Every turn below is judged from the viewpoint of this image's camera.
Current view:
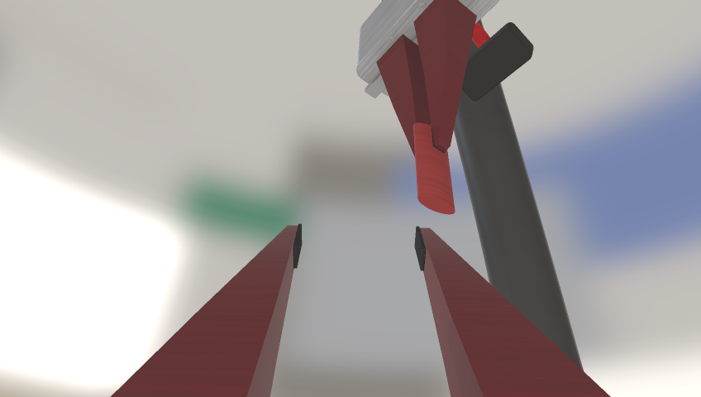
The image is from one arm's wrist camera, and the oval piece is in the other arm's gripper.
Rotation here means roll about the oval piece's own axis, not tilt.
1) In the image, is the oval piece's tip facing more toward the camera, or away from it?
Toward
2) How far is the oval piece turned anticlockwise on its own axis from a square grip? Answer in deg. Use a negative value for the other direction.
4
